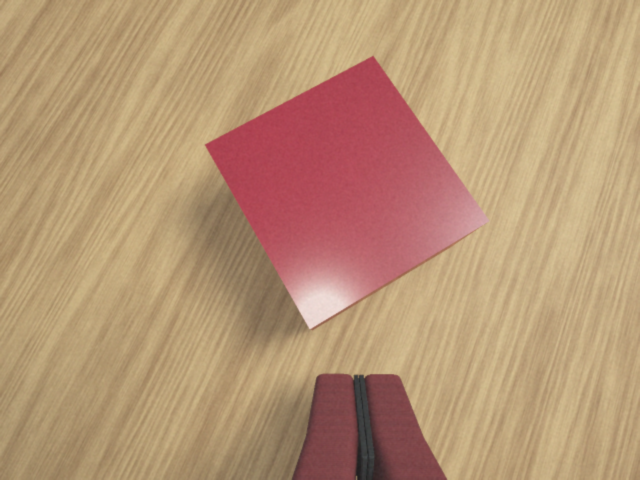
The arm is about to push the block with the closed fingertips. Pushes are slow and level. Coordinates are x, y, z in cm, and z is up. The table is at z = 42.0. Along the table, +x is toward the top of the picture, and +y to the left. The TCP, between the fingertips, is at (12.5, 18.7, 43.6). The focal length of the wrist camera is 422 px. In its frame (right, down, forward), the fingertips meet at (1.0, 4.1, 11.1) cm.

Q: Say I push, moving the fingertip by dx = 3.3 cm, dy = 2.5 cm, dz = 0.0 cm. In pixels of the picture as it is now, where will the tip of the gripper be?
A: (266, 272)

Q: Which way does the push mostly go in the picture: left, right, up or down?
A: up

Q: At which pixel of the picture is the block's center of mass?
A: (340, 202)

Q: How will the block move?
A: It slides, and turns clockwise by about 30° (seen from above).

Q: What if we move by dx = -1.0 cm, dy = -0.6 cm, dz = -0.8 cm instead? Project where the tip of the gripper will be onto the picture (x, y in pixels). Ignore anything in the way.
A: (378, 430)
